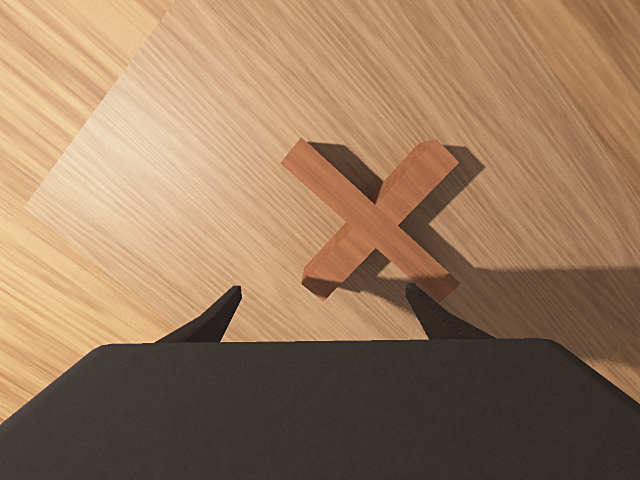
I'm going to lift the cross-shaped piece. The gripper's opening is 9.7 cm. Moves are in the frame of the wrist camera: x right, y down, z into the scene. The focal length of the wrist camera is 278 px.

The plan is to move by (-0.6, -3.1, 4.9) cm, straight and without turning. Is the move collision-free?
No
